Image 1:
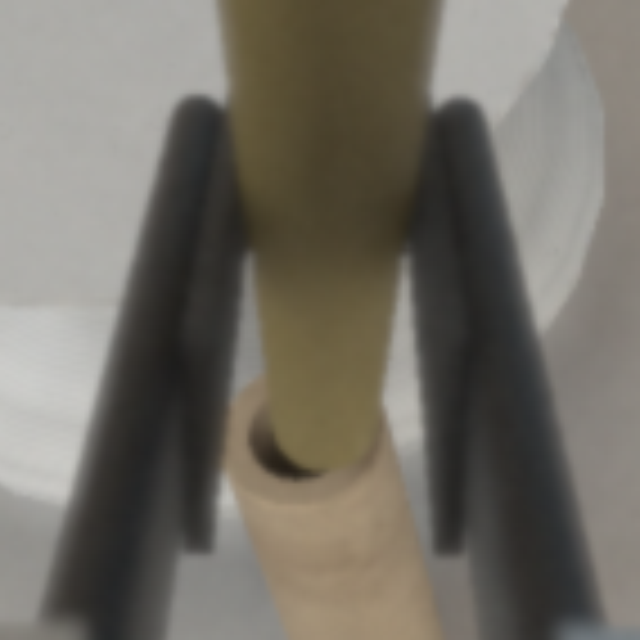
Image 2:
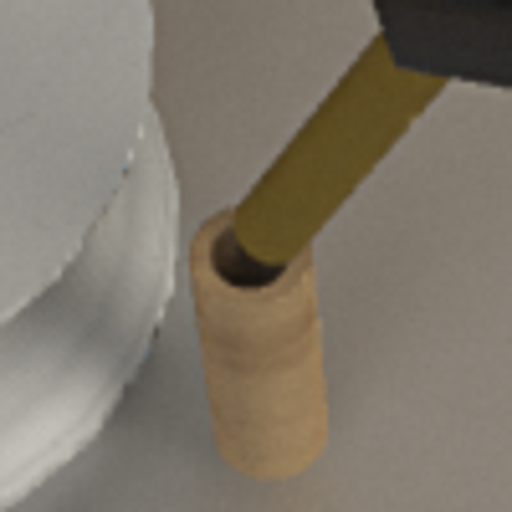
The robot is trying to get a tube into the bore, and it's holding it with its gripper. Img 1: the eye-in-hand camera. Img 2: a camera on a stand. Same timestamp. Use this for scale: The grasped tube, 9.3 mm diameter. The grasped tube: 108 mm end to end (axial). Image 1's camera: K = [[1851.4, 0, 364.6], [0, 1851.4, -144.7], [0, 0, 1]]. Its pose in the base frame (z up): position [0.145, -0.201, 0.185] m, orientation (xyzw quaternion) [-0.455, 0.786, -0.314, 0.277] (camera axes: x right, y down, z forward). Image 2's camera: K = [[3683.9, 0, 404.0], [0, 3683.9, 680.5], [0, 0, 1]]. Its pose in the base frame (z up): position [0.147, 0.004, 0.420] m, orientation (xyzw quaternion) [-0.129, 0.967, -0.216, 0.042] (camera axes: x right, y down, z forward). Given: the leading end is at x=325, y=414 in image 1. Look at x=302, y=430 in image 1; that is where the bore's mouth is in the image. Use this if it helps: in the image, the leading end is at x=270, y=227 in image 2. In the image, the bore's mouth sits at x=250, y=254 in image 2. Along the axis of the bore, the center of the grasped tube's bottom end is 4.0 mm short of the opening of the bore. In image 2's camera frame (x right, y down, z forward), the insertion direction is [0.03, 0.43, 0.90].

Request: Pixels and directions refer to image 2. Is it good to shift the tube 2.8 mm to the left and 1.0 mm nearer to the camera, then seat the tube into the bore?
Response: No. Tilt the tube's top 22° to the left and 10° further from the camera, pivoting on its leading end. Then make that move, and slide it straight in.
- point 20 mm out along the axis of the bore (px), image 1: x=259, y=295
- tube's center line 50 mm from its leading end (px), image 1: x=327, y=263
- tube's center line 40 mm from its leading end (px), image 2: x=390, y=84
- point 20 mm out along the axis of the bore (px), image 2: x=239, y=162
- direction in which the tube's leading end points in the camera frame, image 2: [-0.36, 0.28, 0.89]
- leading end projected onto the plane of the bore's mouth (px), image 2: x=272, y=245
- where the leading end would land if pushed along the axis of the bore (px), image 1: x=332, y=439
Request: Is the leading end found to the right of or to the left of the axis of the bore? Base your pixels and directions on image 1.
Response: right
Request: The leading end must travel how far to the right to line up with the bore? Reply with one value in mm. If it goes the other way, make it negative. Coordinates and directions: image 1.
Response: -2.3
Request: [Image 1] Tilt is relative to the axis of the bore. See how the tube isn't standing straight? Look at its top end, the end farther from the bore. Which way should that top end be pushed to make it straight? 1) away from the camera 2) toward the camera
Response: 1
